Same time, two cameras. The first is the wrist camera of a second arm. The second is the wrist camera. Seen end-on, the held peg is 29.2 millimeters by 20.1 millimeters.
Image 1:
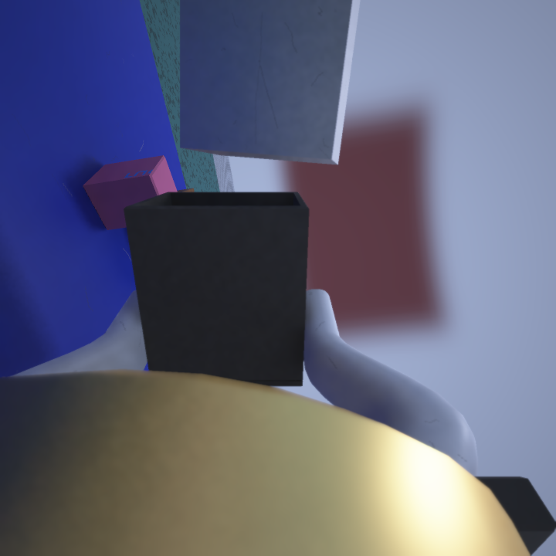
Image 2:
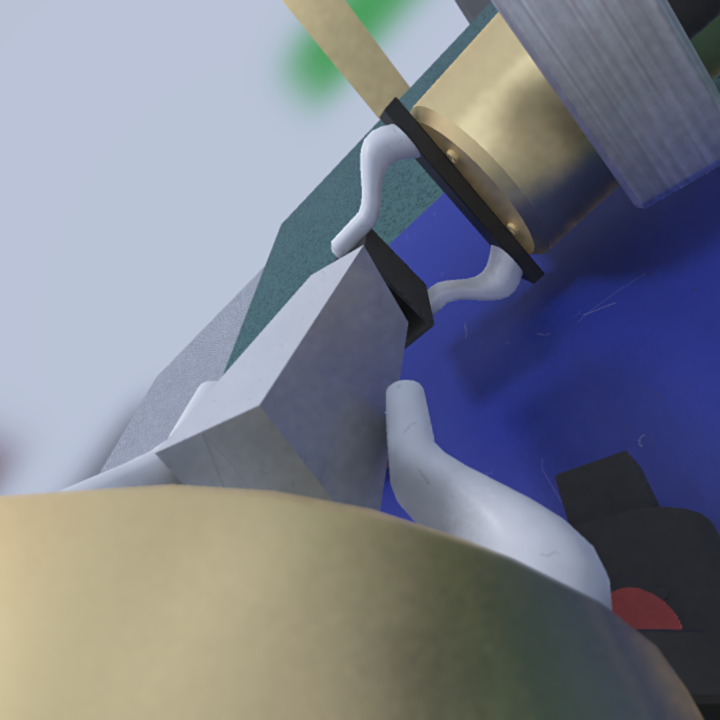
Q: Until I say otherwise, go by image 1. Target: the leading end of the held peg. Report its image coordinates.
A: [266, 157]
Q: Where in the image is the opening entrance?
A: [225, 198]
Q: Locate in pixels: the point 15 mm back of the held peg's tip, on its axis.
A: [272, 77]
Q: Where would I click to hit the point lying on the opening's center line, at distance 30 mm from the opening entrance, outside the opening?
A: [218, 48]
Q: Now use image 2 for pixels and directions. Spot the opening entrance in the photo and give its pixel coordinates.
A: [371, 315]
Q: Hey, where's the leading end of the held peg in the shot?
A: [360, 299]
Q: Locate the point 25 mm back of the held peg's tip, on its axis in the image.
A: [345, 330]
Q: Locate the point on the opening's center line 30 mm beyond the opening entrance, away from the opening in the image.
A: [367, 357]
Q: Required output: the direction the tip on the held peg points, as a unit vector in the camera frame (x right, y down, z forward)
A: [0.17, -0.46, 0.87]
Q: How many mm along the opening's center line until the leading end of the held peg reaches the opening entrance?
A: 9.1 mm
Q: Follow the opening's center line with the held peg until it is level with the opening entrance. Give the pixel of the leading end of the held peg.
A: [361, 289]
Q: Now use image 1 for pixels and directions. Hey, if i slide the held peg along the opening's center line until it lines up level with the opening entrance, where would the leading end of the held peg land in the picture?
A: [266, 200]
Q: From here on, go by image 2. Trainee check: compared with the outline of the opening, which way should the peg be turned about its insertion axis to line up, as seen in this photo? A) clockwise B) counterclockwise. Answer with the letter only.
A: B
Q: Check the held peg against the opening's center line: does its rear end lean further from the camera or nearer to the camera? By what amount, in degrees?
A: 1 deg nearer
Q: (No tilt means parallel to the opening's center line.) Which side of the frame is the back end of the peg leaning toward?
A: Left
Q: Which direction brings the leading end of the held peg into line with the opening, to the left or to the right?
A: right
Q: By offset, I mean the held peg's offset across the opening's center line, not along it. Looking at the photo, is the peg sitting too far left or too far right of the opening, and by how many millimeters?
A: Too far left, 4.8 mm
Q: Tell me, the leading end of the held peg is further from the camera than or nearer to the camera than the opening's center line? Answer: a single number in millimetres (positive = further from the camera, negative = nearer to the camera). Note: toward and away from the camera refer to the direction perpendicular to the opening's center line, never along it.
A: -9.5
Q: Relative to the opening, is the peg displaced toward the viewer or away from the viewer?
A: Toward the viewer
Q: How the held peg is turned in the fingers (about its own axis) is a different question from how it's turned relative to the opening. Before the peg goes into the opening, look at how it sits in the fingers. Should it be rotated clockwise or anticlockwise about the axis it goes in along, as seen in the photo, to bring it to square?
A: It should be rotated clockwise.
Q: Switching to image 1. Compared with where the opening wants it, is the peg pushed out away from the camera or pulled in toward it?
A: Pulled in
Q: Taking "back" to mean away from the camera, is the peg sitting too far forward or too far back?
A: too far forward
